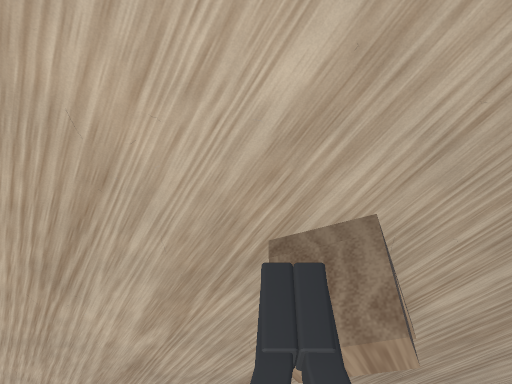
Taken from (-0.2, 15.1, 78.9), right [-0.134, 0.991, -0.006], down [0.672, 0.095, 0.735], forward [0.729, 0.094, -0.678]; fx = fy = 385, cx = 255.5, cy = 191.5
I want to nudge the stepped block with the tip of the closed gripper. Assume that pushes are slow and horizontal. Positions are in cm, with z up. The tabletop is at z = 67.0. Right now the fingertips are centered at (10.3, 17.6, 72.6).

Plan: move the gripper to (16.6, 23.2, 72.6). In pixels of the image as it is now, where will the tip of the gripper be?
(384, 356)

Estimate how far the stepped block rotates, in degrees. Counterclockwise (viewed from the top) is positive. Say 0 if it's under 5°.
-24

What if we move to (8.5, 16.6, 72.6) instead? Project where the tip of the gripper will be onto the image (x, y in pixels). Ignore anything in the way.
(270, 240)

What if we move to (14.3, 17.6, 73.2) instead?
(271, 343)

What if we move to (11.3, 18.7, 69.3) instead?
(308, 217)

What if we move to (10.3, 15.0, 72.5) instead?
(209, 267)

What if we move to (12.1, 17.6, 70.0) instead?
(278, 241)

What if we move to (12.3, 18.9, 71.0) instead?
(313, 268)

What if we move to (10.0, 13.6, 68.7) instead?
(182, 170)
